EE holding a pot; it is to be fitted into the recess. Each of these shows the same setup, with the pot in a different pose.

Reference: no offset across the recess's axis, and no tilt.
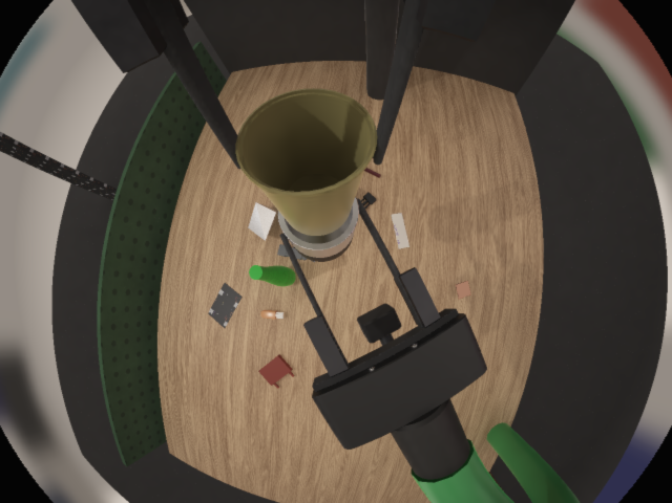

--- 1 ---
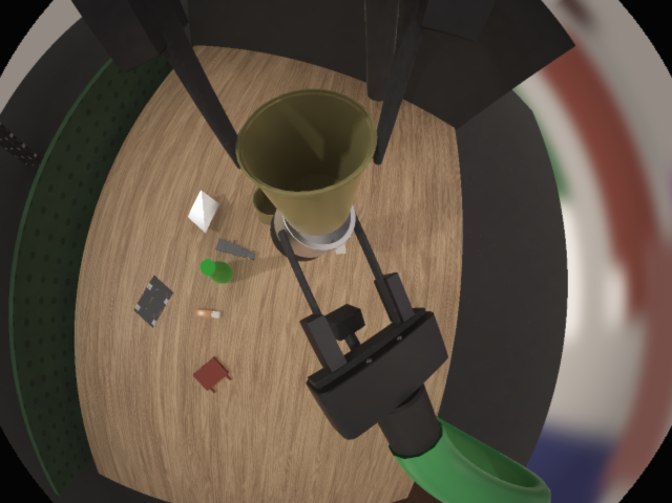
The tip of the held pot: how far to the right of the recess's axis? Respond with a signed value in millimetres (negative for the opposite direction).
-9.6
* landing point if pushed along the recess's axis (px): [309, 210]
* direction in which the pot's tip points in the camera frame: [-0.01, 0.21, 0.98]

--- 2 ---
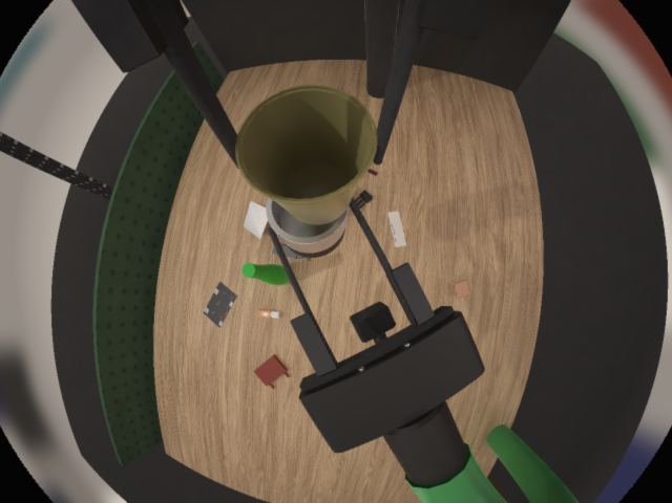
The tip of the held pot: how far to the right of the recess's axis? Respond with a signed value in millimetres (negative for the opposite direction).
9.5
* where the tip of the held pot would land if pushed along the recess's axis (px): [318, 195]
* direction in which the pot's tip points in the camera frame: [0.00, 0.07, 1.00]

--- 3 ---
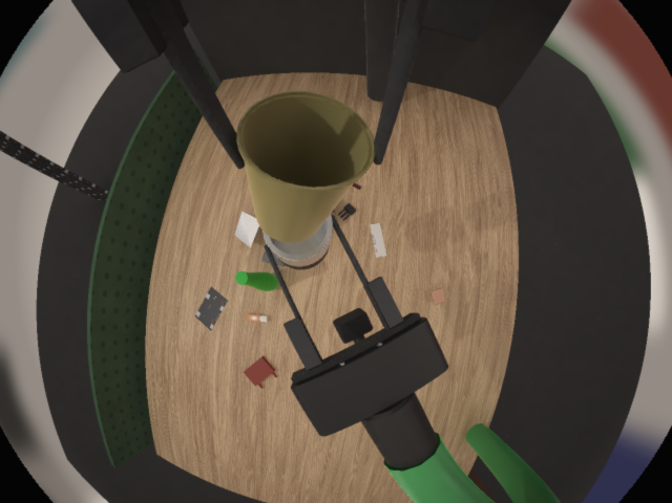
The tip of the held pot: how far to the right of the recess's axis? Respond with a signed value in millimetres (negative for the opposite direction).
-2.2
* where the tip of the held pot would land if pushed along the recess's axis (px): [295, 229]
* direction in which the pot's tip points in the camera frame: [-0.27, 0.29, 0.92]

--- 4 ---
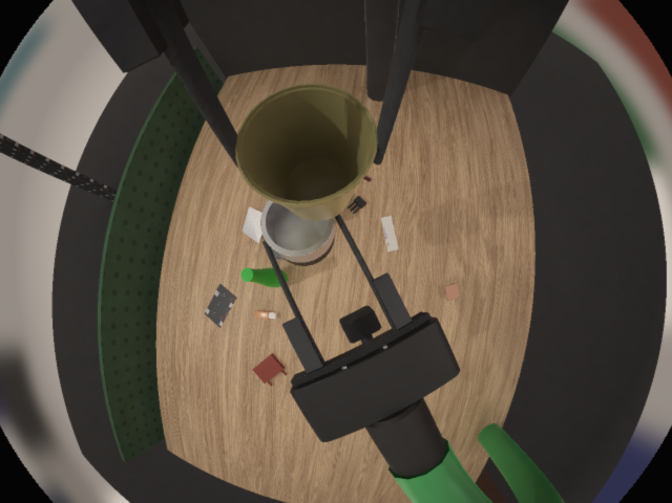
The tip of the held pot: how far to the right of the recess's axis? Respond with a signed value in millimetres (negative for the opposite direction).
21.9
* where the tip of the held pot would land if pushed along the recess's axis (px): [320, 203]
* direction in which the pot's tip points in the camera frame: [0.00, 0.03, 1.00]
